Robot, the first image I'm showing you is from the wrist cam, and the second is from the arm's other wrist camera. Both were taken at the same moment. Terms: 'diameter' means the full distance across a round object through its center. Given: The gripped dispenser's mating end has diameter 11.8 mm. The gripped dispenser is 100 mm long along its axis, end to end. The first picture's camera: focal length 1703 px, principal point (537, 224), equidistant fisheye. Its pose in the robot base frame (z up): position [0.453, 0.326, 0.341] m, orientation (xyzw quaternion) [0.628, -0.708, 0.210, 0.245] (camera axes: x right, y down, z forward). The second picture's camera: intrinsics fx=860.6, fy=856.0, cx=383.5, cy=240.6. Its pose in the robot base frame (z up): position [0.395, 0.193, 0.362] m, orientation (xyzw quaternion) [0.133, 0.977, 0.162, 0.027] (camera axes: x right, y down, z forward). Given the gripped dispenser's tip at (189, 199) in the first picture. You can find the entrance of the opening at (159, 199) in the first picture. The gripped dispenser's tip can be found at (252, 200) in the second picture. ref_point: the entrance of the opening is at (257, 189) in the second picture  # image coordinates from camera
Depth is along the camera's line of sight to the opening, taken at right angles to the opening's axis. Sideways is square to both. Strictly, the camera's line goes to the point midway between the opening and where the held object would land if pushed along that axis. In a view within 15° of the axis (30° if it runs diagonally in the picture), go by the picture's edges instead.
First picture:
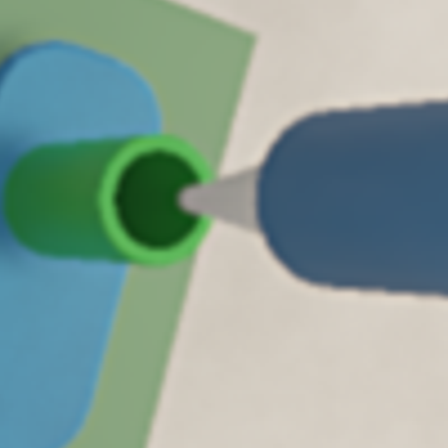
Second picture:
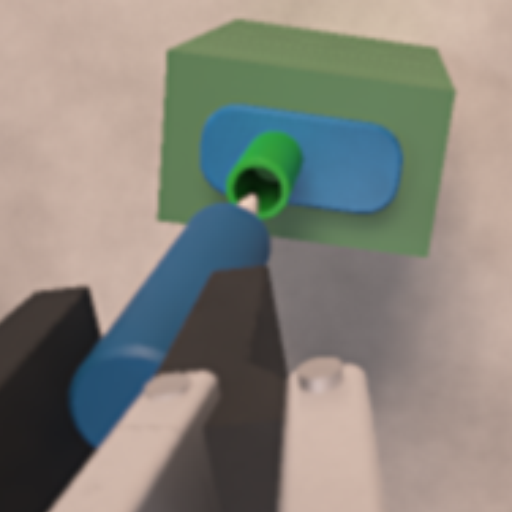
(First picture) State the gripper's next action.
It's lined up and straight, so push it straight in.
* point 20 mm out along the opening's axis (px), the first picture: (235, 199)
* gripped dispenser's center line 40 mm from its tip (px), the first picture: (371, 198)
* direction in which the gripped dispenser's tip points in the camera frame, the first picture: [-0.61, -0.01, 0.79]
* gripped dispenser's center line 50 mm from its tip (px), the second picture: (210, 274)
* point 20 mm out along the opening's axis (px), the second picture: (244, 213)
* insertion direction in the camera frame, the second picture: [0.01, -0.32, 0.95]
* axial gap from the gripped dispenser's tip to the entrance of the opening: 9 mm
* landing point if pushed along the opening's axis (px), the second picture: (257, 190)
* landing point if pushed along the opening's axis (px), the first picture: (158, 199)
